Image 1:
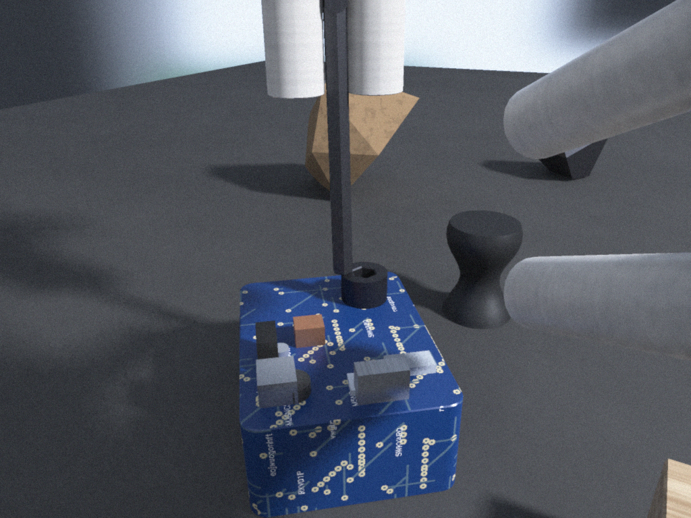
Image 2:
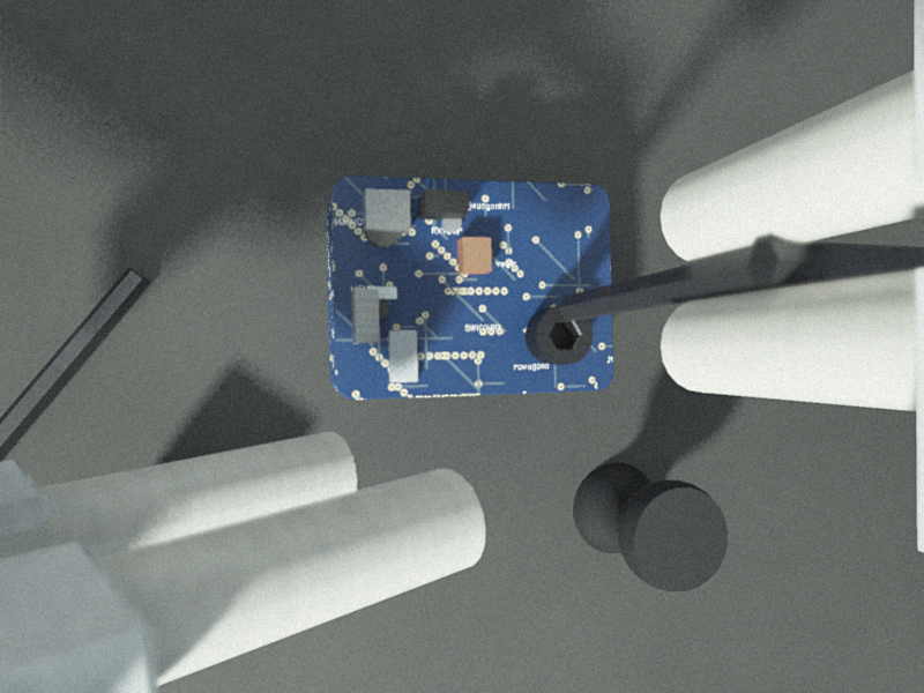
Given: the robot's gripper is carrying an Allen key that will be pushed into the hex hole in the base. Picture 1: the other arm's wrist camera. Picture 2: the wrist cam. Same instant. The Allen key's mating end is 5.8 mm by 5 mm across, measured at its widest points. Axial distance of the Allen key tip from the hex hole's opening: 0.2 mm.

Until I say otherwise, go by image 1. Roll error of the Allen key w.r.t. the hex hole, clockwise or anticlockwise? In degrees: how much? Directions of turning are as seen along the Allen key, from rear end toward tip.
2 degrees clockwise
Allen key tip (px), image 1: (342, 271)
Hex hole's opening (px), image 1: (364, 271)
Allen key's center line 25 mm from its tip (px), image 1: (340, 183)
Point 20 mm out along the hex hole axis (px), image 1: (364, 202)
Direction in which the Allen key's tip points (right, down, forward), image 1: [0.02, 0.90, 0.44]
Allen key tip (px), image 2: (570, 308)
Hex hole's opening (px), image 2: (565, 334)
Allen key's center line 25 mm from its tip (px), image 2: (624, 296)
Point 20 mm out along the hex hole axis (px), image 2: (605, 331)
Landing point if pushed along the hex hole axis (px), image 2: (570, 308)
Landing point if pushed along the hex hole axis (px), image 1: (342, 271)
